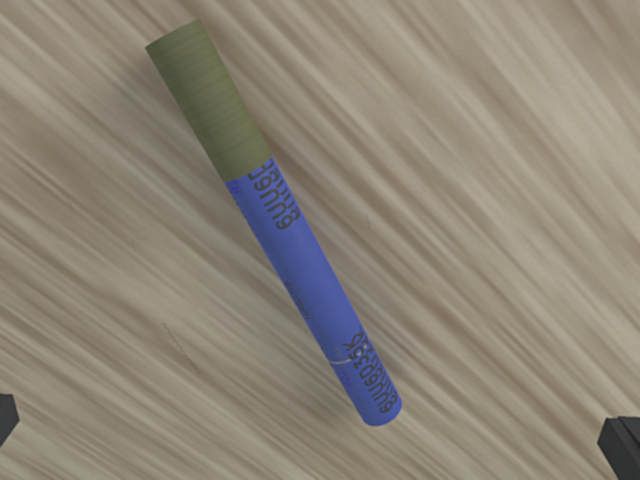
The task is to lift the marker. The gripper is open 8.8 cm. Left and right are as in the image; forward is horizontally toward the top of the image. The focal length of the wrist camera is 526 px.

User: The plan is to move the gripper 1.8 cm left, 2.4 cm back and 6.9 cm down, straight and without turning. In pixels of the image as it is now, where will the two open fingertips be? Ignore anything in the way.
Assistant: (101, 298) and (406, 310)

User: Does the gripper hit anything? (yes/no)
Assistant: no
